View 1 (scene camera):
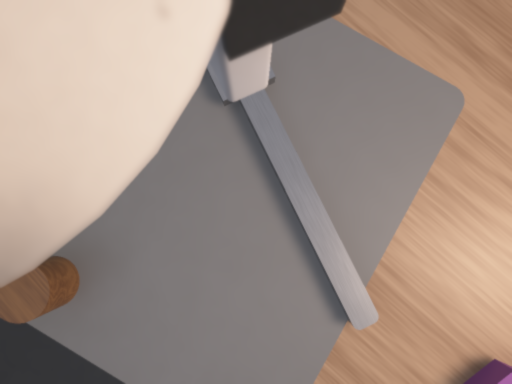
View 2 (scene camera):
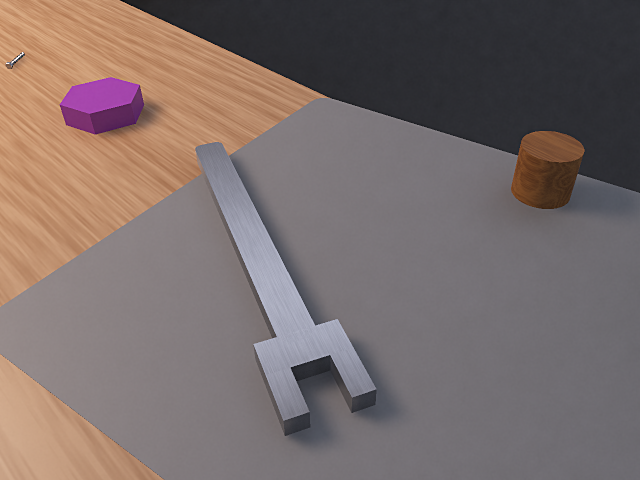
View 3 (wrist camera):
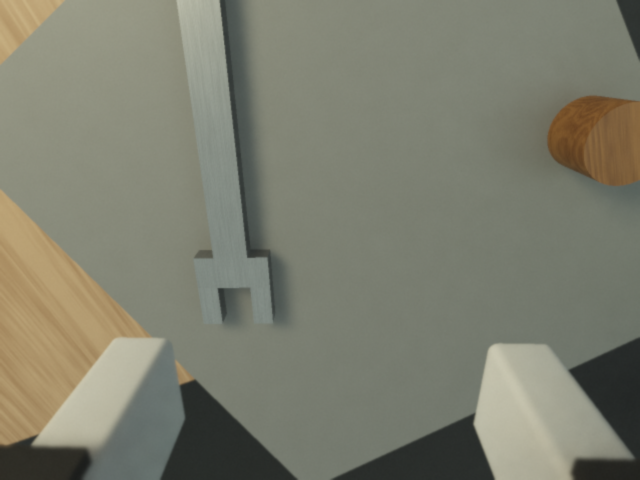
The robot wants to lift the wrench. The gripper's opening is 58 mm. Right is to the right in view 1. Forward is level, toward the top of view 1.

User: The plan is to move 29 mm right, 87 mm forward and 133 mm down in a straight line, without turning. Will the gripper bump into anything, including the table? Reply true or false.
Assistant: false
